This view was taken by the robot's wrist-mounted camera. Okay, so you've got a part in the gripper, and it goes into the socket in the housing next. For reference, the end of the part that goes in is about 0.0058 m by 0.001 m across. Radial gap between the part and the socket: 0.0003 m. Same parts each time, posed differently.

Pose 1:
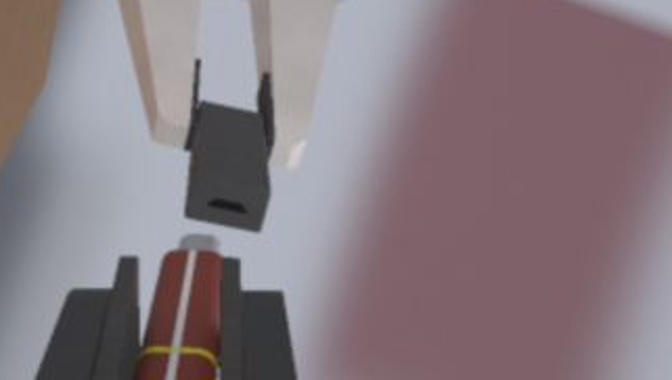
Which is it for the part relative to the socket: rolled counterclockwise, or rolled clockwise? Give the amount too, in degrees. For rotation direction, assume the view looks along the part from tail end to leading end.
counterclockwise, 12.0 deg
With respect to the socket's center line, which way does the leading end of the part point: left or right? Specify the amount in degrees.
right, 2.8 deg
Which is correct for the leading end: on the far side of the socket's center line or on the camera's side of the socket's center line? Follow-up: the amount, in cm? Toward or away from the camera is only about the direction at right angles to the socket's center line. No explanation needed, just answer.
camera's side, 0.09 cm
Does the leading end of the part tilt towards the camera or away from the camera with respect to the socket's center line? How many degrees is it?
away, 0.7 deg
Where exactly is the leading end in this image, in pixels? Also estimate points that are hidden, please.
[200, 237]
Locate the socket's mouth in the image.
[227, 205]
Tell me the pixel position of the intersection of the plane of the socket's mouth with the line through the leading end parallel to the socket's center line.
[202, 199]
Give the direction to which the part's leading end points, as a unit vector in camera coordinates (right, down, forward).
[0.03, -0.33, 0.94]

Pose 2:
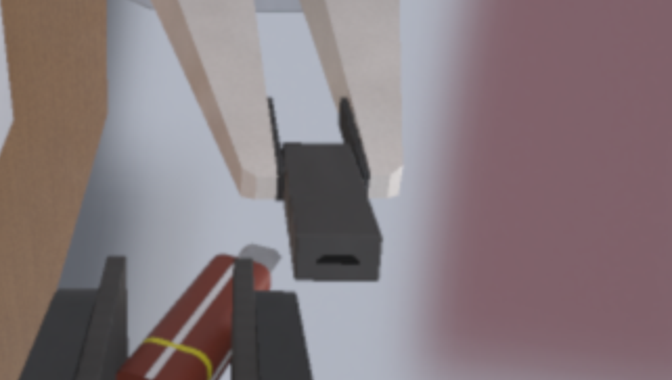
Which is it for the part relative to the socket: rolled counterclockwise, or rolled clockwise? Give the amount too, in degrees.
clockwise, 4.7 deg
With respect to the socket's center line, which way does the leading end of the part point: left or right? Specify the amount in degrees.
right, 18.7 deg
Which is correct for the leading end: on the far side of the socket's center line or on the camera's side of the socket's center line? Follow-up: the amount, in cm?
camera's side, 0.43 cm
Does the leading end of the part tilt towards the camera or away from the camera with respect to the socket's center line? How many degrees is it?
away, 6.7 deg
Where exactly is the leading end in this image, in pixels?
[263, 249]
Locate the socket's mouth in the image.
[338, 259]
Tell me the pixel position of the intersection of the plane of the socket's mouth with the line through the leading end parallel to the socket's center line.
[262, 244]
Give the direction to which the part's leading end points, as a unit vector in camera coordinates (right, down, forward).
[0.32, -0.27, 0.91]

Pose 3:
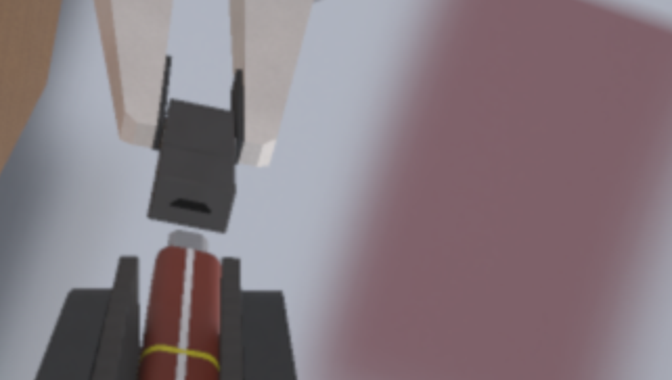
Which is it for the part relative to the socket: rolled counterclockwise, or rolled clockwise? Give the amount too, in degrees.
0.0 deg
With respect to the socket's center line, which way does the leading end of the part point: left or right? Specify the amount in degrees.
0.0 deg
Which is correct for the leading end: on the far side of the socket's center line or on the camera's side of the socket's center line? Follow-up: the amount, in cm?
0.00 cm
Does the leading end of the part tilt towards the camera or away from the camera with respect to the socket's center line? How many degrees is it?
towards, 0.1 deg
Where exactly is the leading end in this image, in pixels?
[189, 234]
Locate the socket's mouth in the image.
[191, 205]
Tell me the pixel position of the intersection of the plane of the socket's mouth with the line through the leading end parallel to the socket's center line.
[191, 205]
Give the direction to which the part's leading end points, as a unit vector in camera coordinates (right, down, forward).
[-0.01, -0.34, 0.94]
